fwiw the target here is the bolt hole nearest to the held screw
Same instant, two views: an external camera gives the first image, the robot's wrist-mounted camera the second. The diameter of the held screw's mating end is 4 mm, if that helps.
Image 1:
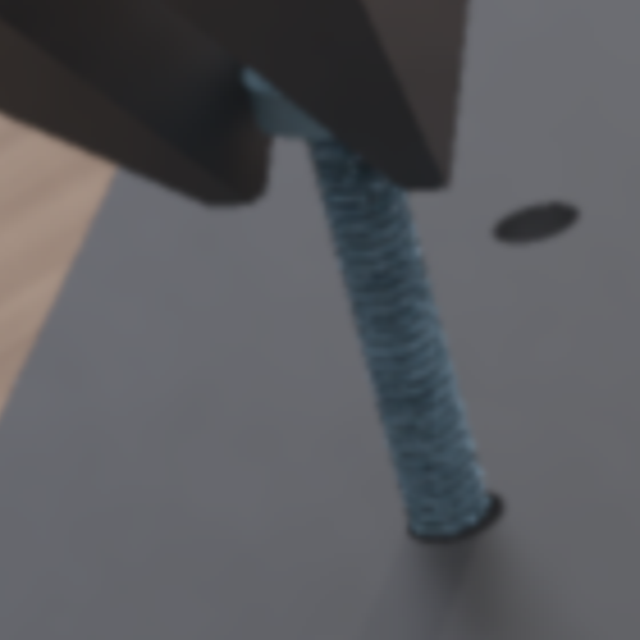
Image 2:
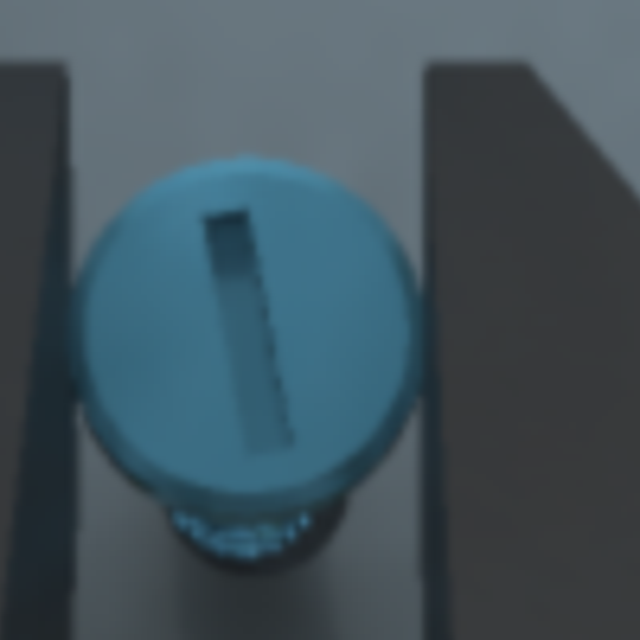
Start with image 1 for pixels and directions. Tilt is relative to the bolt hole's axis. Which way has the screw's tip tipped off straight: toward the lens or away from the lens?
Away from the lens, by 2°.
